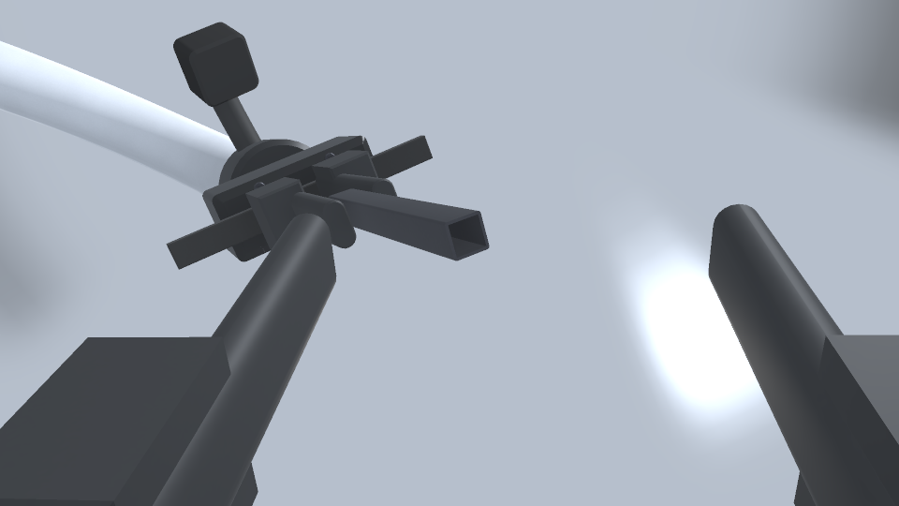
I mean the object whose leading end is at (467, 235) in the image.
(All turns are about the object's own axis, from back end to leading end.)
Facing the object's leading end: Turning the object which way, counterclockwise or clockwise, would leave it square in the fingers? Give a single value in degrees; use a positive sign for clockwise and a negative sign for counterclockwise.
-5
